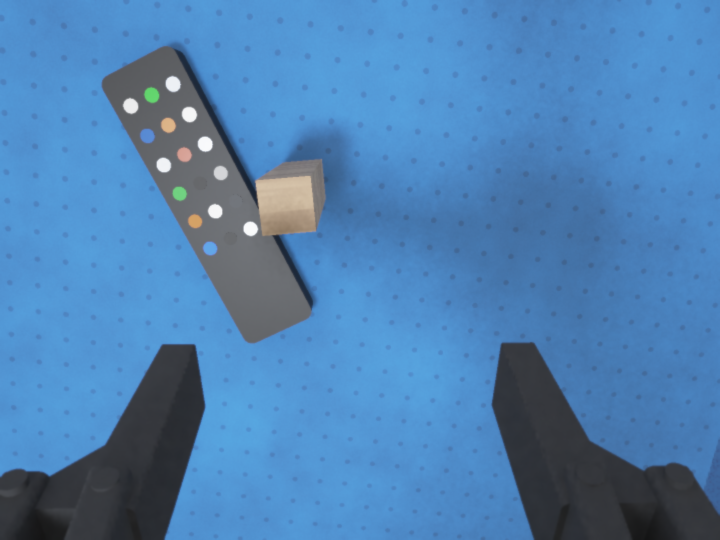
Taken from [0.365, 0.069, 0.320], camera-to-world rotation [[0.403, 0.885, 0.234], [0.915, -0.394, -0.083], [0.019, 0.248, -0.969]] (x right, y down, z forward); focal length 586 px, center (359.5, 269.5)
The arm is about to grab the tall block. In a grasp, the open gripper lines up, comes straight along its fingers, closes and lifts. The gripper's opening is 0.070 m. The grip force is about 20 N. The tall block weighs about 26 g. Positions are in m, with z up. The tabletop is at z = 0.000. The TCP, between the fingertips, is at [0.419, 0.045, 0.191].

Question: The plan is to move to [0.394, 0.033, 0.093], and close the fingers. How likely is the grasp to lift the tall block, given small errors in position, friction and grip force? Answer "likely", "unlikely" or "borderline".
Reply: likely

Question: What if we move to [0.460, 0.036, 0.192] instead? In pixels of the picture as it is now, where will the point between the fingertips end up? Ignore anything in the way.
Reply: [382, 526]

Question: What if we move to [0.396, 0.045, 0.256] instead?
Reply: [272, 443]

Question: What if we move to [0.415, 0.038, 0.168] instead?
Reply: [320, 339]

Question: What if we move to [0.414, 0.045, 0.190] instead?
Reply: [340, 355]

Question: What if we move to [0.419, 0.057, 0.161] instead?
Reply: [387, 315]

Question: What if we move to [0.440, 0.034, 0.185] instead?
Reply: [340, 450]

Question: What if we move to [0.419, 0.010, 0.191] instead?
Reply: [214, 432]

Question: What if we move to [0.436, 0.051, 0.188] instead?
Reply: [399, 419]
